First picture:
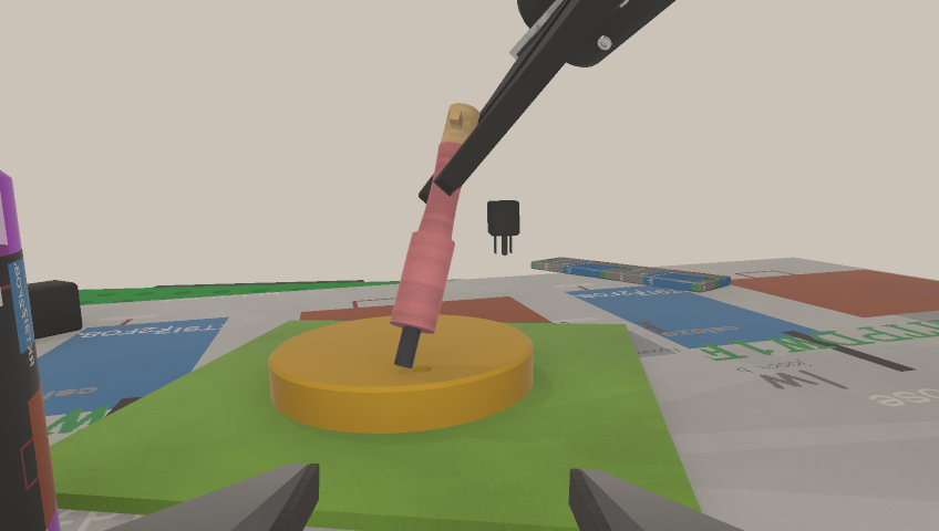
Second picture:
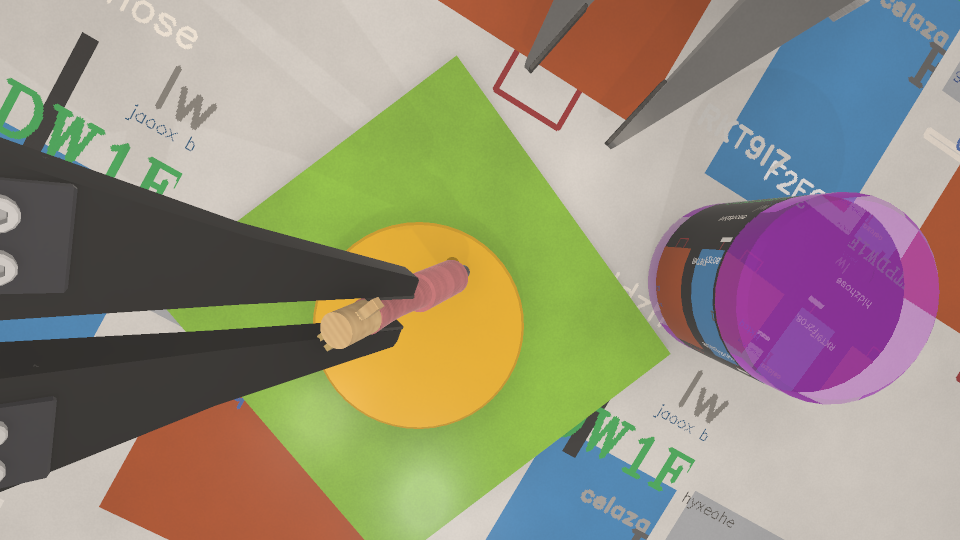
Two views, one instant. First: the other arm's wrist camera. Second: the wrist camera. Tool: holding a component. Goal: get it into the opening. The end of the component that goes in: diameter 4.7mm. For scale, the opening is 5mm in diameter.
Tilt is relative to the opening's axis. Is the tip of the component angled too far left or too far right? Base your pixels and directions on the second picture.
Too far right
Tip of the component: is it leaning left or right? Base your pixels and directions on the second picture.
Right.
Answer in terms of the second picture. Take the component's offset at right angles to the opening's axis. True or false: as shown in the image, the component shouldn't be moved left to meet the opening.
False
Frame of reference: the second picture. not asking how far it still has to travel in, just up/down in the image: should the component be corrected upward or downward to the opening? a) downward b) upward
b
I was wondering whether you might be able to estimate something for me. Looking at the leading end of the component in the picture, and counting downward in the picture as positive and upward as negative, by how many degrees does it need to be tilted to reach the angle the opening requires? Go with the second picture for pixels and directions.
+6°
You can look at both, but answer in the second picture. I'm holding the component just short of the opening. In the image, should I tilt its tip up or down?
Down
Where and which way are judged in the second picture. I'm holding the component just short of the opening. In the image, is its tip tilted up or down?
Up
